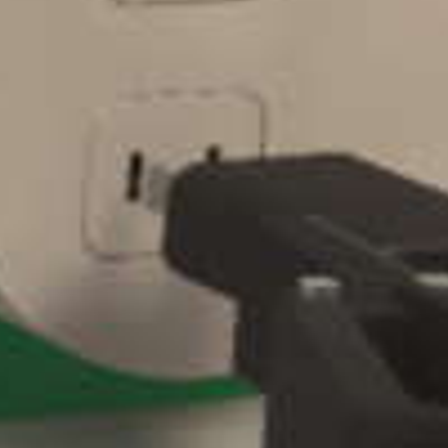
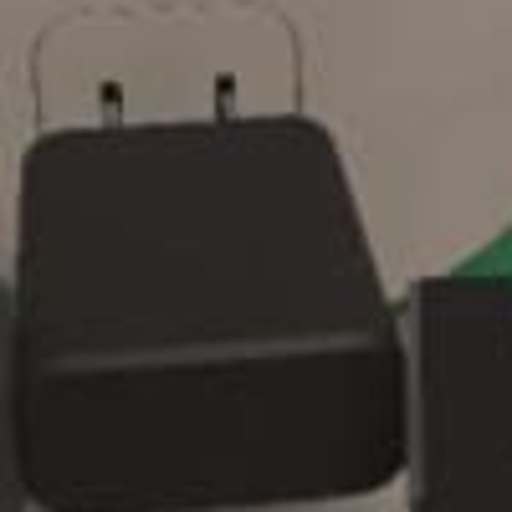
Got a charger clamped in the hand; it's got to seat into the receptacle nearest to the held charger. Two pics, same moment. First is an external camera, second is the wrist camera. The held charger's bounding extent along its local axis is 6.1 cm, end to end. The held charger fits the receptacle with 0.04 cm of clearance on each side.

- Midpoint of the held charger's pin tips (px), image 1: [187, 181]
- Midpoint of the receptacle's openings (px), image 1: [173, 173]
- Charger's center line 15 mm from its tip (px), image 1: [252, 209]
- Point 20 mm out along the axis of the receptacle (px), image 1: [258, 210]
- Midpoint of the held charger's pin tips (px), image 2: [171, 123]
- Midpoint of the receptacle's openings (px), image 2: [169, 107]
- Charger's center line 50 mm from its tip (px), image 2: [205, 365]
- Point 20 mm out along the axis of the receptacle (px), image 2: [180, 187]
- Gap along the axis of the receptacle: 3.5 mm
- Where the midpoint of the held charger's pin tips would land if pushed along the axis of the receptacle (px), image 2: [169, 110]
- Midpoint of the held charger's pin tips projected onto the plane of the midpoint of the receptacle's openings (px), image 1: [173, 175]
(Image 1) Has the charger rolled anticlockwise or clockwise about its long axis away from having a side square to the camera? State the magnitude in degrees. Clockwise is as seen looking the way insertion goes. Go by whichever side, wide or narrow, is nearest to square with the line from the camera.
Anticlockwise, 23°
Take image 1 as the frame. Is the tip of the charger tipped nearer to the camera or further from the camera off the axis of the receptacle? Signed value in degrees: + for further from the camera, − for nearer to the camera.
0
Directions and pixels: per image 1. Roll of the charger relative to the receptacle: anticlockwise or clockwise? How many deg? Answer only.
0°
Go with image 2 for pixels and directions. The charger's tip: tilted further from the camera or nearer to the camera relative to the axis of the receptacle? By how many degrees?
0°
